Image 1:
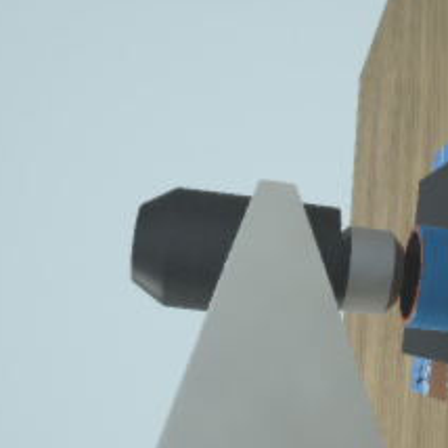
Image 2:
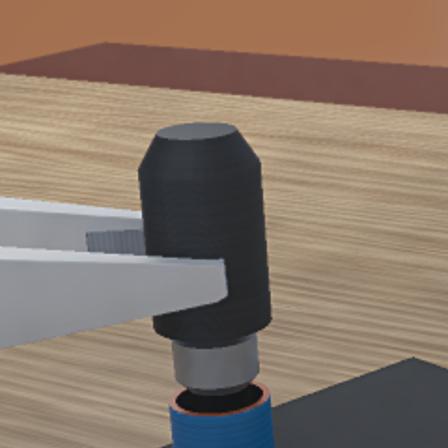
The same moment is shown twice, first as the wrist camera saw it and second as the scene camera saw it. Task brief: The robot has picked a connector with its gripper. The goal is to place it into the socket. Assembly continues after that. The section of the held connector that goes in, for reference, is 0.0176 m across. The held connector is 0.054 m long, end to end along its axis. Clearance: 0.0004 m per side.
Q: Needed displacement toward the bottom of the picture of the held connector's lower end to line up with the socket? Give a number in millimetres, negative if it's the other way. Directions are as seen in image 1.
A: -0.2

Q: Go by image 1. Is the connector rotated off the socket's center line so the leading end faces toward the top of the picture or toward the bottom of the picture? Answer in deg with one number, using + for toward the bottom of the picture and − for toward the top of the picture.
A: 0.4

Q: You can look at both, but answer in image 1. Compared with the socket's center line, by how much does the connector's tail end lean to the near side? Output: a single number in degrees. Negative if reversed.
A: -0.3
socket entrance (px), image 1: (409, 275)
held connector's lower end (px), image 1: (397, 274)
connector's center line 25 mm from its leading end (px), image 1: (278, 259)
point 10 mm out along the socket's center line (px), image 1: (362, 269)
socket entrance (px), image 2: (219, 396)
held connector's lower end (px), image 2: (218, 384)
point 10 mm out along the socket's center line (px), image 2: (215, 352)
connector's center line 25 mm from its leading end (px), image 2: (208, 271)
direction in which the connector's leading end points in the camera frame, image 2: [0.03, 0.94, 0.33]
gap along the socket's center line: 2.6 mm
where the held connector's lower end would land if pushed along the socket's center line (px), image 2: (219, 396)
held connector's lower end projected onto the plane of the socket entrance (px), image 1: (409, 276)
